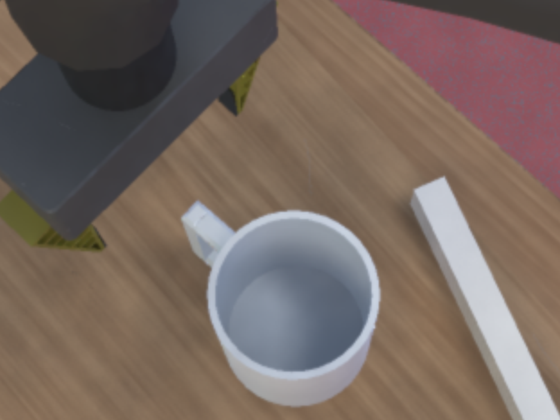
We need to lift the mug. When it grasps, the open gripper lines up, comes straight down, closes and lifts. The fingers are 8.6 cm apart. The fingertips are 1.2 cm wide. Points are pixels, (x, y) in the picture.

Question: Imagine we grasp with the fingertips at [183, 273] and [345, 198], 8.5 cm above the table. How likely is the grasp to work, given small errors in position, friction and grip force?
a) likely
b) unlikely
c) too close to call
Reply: a
